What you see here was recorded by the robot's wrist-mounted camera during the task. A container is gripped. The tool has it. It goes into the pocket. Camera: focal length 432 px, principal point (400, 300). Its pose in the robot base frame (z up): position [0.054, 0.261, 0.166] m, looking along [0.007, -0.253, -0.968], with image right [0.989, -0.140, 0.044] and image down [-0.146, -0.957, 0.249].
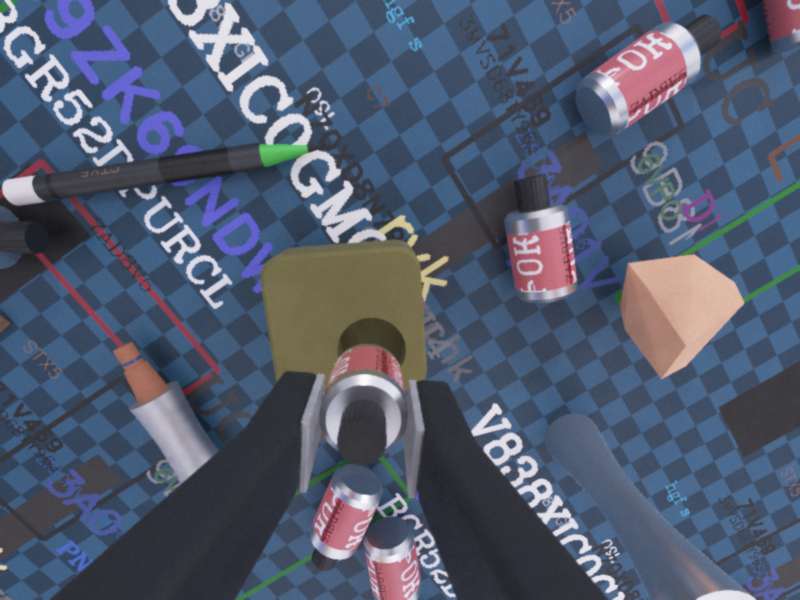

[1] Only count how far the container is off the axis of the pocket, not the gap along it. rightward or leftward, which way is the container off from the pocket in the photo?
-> leftward

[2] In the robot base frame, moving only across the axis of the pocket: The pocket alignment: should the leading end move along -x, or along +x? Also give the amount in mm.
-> +x, 1.6 mm

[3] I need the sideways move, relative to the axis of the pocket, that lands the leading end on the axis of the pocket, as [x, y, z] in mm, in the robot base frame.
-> [1.6, 2.0, 0.0]

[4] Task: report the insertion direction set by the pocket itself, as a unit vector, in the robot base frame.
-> [0.00, 0.00, -1.00]

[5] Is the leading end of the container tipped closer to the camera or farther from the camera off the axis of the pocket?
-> Farther

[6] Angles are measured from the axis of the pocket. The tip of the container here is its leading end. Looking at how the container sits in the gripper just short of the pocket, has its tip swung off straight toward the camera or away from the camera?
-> Its tip has swung 5° away from the camera.

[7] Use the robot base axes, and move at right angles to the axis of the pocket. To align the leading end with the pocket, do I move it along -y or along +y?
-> +y

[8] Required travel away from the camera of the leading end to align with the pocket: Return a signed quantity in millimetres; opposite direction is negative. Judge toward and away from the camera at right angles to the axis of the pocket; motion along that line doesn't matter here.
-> -2.3

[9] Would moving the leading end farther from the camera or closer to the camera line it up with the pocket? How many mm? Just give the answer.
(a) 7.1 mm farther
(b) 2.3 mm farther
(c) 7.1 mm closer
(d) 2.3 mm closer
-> d

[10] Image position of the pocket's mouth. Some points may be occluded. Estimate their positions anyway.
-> (371, 350)

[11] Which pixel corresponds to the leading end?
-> (367, 375)

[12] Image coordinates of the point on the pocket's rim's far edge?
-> (369, 382)

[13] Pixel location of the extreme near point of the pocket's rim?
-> (373, 317)

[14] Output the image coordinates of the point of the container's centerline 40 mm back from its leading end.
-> (363, 428)

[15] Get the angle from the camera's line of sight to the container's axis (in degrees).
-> 19°

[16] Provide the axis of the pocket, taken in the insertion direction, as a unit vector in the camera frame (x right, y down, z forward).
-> [-0.04, -0.25, 0.97]

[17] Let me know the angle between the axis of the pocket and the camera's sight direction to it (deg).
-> 21°

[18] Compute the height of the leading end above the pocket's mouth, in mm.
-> 18.3 mm

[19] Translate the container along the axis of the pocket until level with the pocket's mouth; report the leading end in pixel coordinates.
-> (368, 355)

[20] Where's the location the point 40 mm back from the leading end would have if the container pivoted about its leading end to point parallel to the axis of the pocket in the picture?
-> (362, 440)
